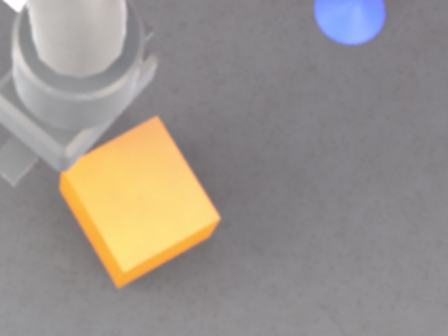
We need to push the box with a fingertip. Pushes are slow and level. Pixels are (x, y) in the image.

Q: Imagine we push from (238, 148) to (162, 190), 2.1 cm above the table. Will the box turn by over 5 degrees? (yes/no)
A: no
